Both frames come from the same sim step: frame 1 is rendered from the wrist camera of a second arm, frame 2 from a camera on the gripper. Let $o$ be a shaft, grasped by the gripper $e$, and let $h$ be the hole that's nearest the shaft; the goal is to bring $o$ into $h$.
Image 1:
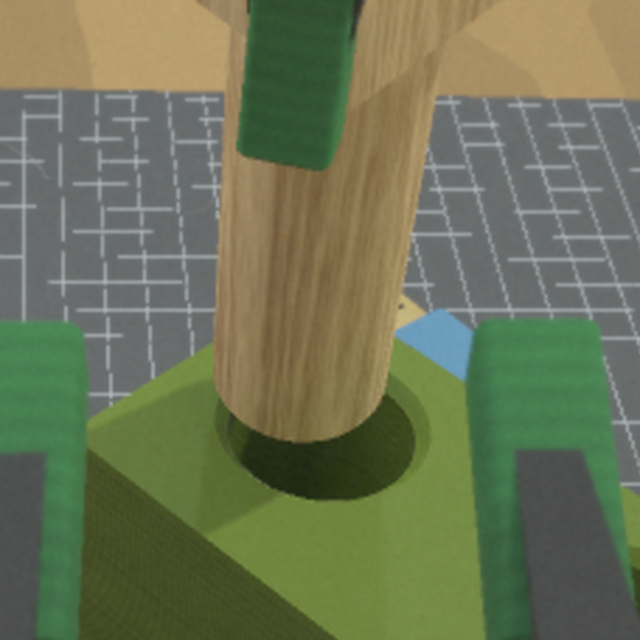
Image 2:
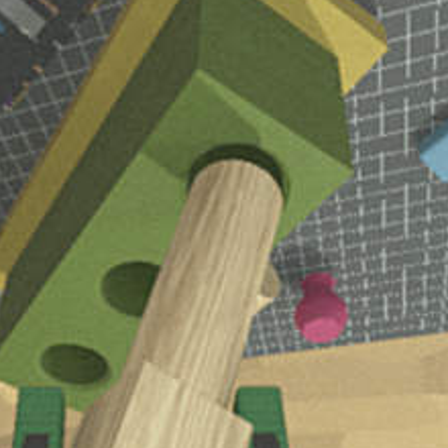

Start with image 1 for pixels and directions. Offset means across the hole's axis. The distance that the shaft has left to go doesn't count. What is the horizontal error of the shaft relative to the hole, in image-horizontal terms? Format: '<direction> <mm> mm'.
left 4.3 mm
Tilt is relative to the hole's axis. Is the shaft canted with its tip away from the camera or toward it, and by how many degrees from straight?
Tip away from the camera, 12°
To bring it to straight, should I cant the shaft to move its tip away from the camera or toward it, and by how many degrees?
Tip toward the camera, 12°
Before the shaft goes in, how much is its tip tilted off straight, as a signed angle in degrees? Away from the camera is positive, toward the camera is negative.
+12°
